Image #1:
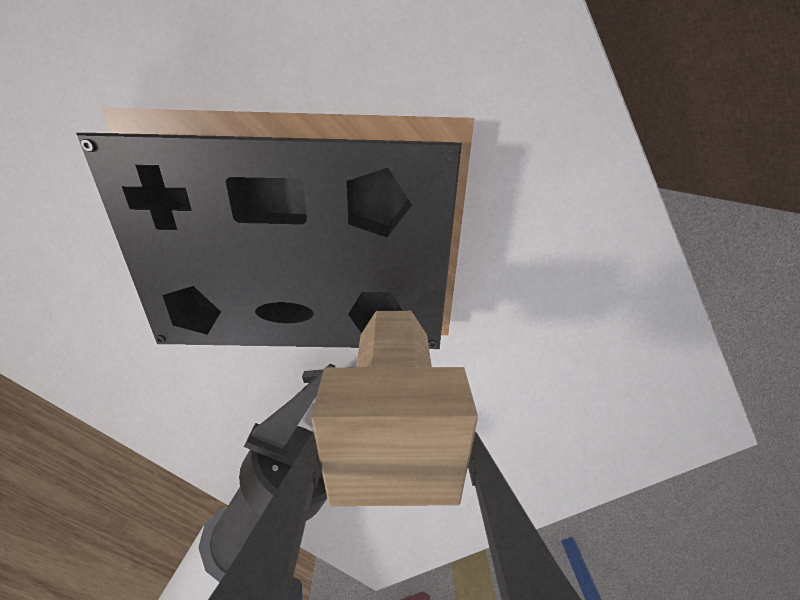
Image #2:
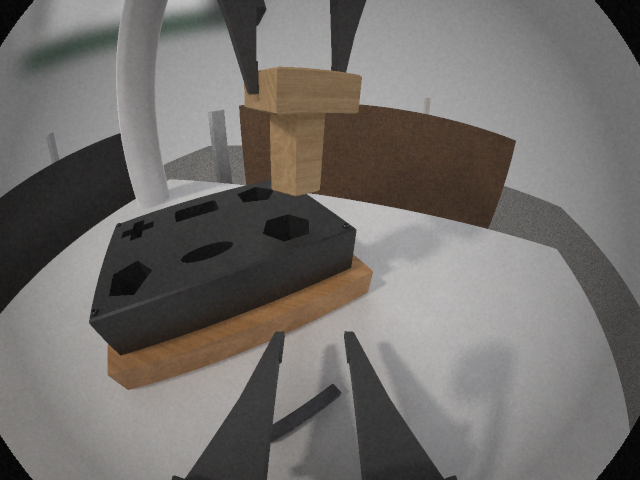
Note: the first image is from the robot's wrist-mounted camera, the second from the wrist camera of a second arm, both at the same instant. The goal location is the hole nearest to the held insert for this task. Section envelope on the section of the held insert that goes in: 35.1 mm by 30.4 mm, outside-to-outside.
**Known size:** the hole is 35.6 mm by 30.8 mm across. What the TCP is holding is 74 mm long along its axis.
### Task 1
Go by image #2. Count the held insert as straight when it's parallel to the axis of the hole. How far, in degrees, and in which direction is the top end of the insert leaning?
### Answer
2.0° to the right
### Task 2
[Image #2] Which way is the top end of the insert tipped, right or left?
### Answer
It's tipped right.
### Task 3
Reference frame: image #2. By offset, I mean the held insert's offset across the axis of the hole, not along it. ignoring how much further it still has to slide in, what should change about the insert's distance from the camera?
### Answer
make it closer
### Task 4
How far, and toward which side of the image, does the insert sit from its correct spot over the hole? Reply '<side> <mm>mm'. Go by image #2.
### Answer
right 7.6mm
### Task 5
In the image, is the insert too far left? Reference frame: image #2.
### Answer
No
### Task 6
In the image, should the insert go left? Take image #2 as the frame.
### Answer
Yes
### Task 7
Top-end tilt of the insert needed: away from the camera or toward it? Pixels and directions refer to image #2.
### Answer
The top end needs tilting 3.4° away from the camera.
